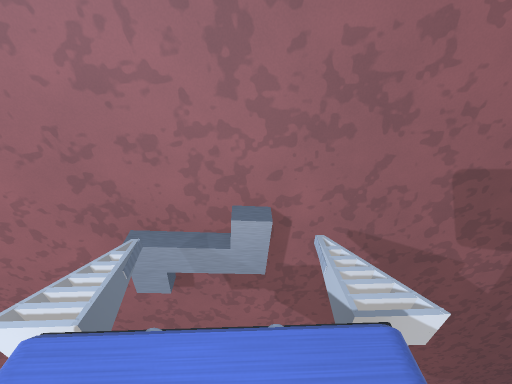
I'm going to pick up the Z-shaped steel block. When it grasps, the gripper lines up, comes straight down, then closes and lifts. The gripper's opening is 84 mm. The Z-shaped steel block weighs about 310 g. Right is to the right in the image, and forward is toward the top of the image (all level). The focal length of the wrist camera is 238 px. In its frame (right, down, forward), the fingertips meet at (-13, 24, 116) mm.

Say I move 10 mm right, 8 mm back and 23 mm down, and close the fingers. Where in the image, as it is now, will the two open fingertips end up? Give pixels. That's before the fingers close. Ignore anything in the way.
(176, 223) and (320, 221)

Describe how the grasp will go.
It's held firmly, and lifts cleanly.

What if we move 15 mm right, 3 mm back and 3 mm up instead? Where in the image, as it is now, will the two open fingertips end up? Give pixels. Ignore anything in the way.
(173, 252) and (346, 248)

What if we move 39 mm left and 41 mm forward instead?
(11, 167) and (231, 165)

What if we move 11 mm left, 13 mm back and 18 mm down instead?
(138, 237) and (284, 234)
